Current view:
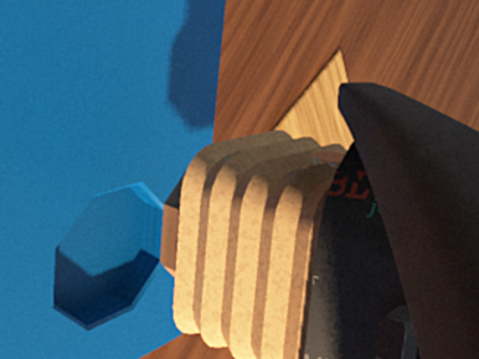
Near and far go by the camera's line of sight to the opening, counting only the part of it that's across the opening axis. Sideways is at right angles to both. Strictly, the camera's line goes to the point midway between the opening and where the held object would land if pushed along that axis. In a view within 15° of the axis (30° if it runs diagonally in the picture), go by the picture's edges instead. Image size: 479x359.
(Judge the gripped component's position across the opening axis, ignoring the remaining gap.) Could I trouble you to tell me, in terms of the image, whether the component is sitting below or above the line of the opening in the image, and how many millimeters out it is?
Above, 16.4 mm
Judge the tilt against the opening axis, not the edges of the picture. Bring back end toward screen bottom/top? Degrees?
Toward screen bottom, 3°
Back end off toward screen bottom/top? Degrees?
Toward screen top, 3°
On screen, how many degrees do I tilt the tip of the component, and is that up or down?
3°, up
